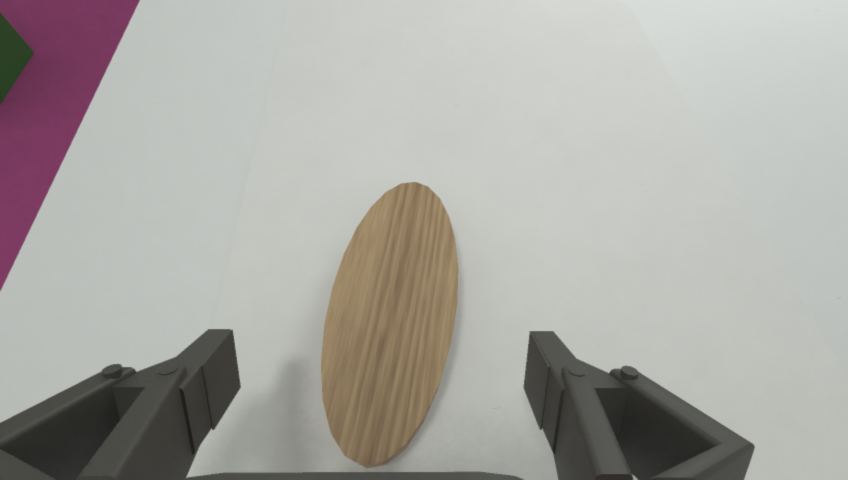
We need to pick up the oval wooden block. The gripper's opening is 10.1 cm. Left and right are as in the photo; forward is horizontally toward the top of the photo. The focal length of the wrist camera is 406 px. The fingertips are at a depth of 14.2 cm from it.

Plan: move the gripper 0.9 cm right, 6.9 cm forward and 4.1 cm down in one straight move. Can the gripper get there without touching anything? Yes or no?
No

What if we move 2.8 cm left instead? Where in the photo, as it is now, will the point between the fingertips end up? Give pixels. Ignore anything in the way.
(301, 358)

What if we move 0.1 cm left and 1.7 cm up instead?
(375, 343)

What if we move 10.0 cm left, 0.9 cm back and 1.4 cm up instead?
(47, 372)

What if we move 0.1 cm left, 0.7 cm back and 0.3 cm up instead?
(379, 377)
